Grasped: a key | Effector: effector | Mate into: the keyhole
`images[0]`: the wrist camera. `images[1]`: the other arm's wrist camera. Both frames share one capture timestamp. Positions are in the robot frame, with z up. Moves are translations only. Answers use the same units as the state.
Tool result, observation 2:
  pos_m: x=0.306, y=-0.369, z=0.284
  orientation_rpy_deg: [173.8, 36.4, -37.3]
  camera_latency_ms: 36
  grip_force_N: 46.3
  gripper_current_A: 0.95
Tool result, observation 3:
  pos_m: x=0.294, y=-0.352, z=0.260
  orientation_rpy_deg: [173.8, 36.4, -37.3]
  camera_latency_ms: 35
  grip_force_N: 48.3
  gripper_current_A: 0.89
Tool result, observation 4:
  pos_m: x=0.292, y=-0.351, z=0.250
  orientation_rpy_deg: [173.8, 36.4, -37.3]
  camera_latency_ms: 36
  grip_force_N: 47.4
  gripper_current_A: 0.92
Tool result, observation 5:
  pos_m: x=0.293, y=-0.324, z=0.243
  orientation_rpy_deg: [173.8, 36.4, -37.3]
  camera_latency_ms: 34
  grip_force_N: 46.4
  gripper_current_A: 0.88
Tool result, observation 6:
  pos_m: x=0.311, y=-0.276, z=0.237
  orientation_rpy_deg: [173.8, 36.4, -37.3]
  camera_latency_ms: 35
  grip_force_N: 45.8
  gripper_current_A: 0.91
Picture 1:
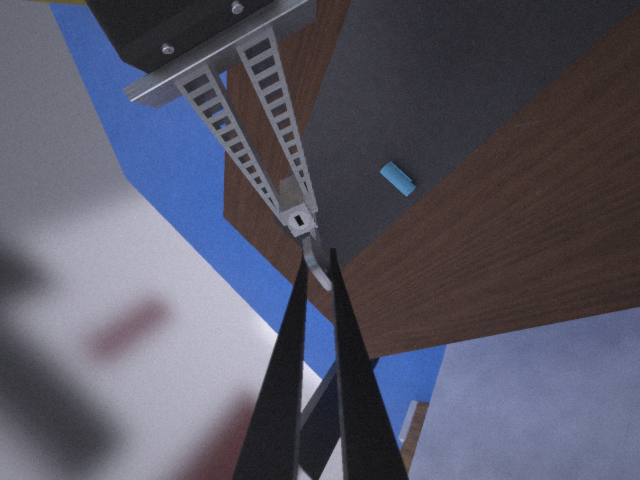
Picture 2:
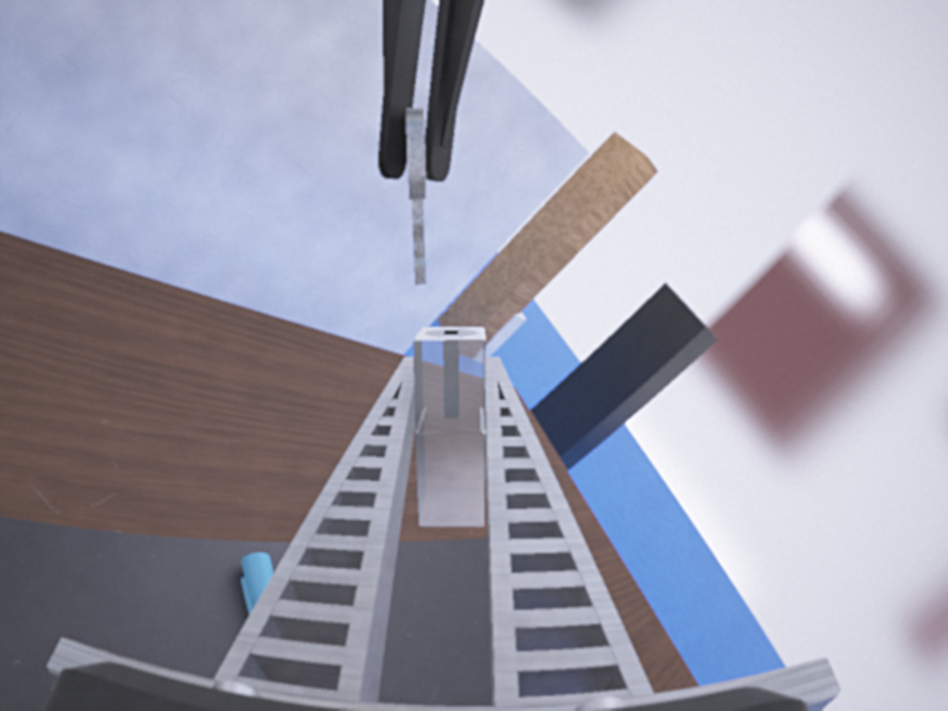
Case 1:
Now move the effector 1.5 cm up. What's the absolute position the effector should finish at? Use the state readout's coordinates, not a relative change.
x=0.311, y=-0.276, z=0.252
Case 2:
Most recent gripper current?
0.91 A
